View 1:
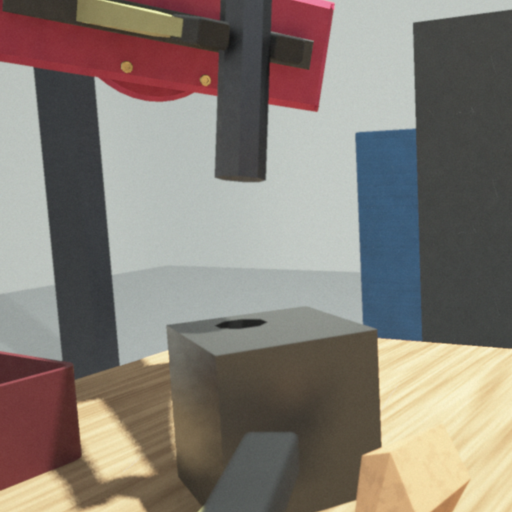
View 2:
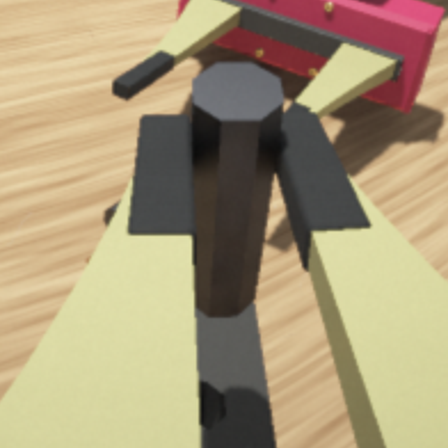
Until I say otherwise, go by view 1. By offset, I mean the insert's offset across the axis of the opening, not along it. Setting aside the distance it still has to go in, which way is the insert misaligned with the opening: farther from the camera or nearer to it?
Nearer
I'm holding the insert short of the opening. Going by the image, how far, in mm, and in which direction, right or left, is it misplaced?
3 mm, right
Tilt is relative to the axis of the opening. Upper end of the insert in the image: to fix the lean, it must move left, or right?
left
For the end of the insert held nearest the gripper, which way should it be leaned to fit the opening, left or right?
left
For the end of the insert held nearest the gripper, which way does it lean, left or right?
right
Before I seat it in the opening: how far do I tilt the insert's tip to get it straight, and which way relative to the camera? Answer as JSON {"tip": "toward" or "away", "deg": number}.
{"tip": "away", "deg": 7.0}
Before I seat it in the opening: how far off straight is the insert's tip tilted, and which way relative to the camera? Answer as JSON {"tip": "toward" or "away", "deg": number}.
{"tip": "toward", "deg": 7.0}
